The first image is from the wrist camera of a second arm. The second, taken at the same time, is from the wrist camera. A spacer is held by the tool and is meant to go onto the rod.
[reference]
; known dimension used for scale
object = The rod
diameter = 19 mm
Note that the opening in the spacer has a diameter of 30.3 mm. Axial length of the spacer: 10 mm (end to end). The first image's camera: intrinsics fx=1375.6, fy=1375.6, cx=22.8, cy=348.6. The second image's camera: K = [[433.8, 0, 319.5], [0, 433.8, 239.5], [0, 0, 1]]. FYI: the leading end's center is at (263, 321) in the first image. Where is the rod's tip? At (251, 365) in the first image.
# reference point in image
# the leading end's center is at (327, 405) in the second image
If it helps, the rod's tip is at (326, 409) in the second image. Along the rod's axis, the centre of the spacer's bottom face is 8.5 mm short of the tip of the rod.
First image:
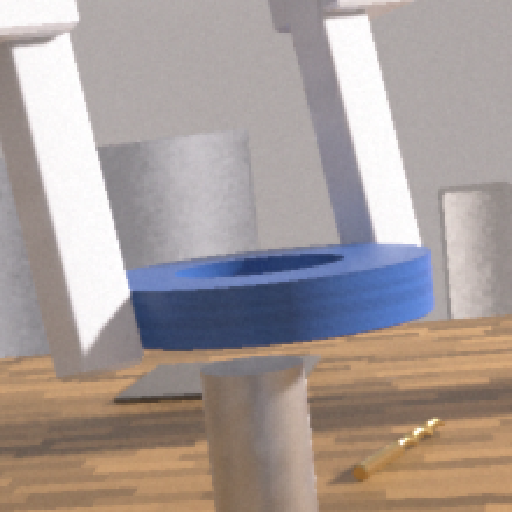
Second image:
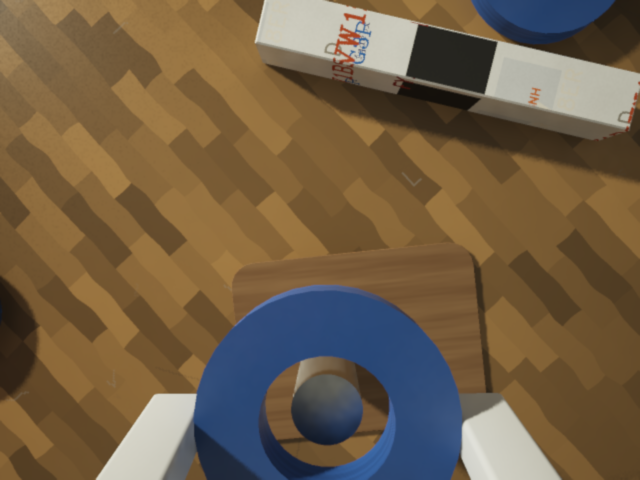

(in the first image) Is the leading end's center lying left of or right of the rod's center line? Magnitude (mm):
Right, 3 mm
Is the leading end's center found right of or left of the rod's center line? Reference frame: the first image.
Right
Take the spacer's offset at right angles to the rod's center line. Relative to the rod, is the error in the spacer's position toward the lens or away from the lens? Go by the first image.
Toward the lens
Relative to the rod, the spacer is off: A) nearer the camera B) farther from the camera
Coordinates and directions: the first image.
A
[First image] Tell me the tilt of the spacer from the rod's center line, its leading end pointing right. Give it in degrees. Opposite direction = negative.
0
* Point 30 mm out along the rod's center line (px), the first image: (234, 203)
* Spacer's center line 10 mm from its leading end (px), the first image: (258, 266)
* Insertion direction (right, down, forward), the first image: [0.12, 0.98, 0.15]
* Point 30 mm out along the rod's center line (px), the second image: (326, 474)
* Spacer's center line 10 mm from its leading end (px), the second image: (326, 424)
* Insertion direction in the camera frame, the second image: [0.02, -0.03, 1.00]
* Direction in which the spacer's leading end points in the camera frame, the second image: [0.03, -0.03, 1.00]
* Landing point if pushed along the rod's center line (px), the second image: (327, 392)
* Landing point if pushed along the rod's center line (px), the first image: (268, 367)
